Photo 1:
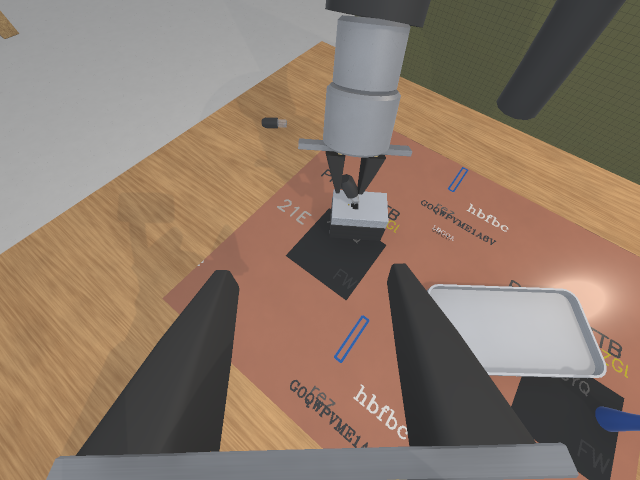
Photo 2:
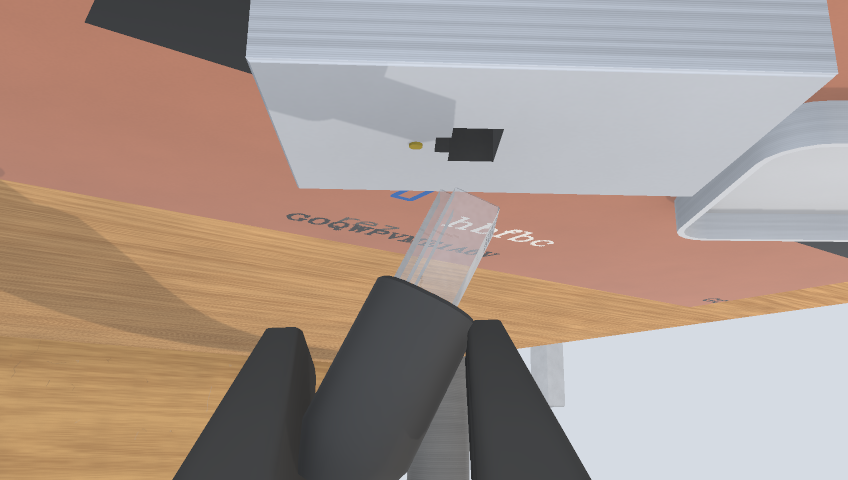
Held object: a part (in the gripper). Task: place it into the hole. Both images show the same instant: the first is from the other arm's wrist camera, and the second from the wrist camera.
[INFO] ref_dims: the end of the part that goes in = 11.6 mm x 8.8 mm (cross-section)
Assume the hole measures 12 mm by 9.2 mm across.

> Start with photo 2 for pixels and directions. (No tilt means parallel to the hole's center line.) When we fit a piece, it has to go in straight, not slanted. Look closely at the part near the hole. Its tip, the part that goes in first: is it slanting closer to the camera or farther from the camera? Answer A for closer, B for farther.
B
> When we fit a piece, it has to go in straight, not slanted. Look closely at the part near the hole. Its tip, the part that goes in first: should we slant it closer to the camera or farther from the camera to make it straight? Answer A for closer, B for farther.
A
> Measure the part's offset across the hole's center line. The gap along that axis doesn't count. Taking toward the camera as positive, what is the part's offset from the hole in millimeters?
0.8 mm
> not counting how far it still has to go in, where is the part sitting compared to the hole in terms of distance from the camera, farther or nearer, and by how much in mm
nearer, 0.8 mm
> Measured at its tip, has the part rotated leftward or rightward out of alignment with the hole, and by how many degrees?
Rightward, 26°
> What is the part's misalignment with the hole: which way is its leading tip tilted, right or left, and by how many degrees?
Right, 26 degrees
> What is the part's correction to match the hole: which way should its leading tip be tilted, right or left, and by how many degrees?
Left, 26 degrees
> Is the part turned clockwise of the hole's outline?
No.
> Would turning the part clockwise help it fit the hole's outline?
Yes.
